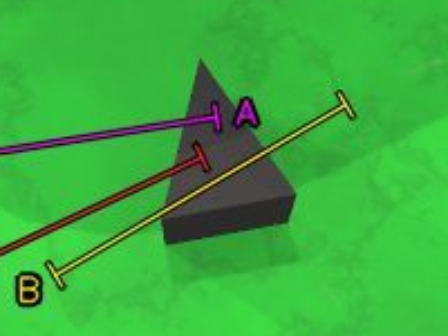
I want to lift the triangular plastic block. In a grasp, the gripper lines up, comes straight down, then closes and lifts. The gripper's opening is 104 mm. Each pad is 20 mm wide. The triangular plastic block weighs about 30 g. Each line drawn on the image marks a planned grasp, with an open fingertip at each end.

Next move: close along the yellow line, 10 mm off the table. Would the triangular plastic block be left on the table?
No.
